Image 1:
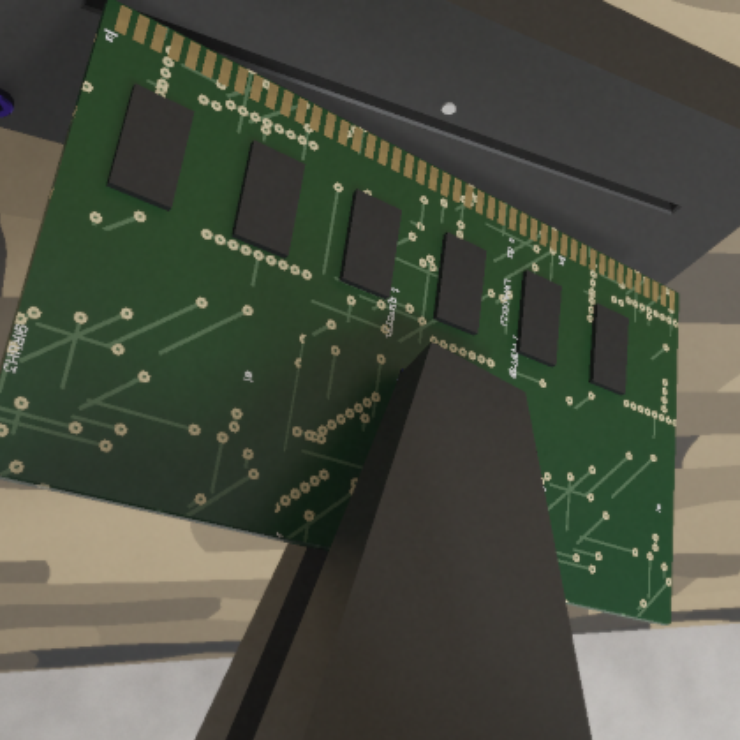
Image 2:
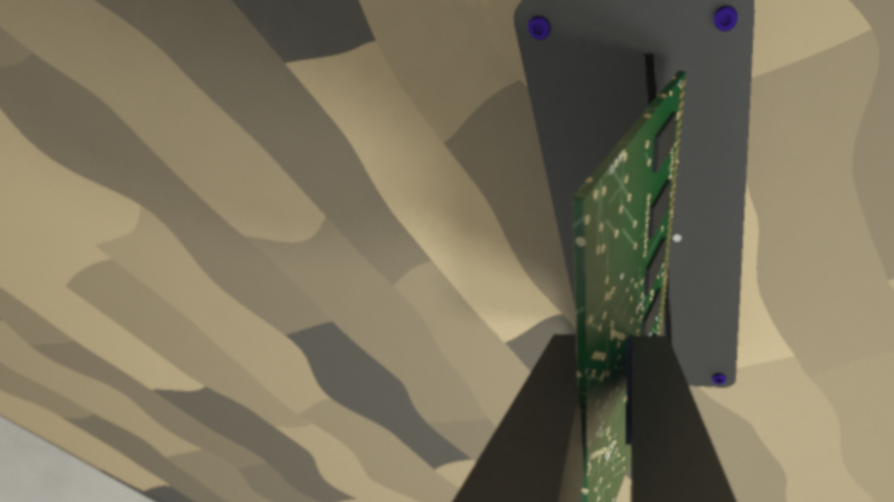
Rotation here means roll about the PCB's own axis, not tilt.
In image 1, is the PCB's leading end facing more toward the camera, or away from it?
away
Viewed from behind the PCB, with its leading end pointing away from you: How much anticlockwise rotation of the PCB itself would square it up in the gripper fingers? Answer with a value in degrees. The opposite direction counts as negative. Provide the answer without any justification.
1
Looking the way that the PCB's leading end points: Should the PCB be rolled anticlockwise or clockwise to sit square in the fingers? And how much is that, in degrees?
anticlockwise, 1°
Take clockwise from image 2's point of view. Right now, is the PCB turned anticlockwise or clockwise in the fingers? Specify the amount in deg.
clockwise, 1°
